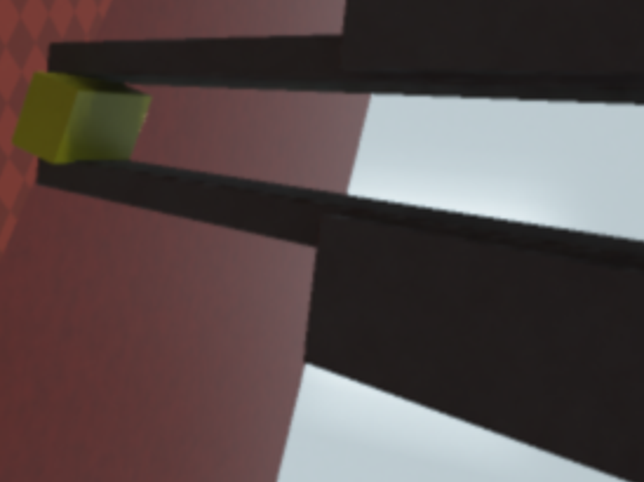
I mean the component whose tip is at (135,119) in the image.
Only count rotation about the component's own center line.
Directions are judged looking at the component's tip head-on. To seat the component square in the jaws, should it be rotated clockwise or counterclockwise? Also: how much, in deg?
16° clockwise
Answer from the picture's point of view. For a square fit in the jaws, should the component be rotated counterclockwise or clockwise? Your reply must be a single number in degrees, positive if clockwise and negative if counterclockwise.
-16
